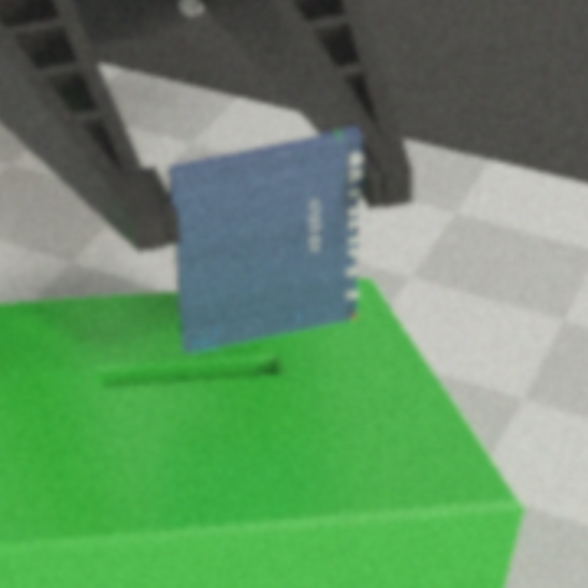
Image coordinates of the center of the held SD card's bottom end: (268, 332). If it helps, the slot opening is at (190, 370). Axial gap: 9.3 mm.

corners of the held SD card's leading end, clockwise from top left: (181, 344), (352, 310), (356, 320), (184, 354)
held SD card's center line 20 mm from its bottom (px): (266, 222)
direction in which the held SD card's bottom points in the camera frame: [0.15, 0.70, 0.69]
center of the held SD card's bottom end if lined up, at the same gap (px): (196, 315)
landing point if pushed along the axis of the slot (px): (260, 387)
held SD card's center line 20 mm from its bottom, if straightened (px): (286, 205)
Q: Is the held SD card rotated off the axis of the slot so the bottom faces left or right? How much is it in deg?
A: 6.9 deg right
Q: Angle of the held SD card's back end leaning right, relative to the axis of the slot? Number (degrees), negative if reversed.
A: -6.9
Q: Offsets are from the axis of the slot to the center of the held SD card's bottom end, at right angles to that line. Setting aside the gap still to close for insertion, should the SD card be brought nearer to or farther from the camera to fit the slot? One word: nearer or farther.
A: farther
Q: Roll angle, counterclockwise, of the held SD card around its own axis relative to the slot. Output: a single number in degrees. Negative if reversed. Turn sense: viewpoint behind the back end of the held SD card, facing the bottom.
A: -1.5
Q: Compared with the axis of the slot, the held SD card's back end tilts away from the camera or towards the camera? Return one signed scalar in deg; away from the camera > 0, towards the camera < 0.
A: -12.1
